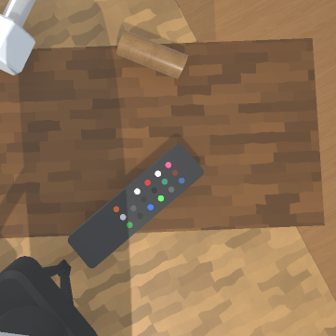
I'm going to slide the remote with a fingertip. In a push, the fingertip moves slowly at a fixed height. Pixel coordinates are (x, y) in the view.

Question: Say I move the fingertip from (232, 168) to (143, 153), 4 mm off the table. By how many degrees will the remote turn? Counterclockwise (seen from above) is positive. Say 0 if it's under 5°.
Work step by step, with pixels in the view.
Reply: In the view, it goes mostly left.
The center of mass is at (135, 205).
The push's line passes above the center of mass.
Pushing left, above the center of mass, turns it counterclockwise.
Answer: 24
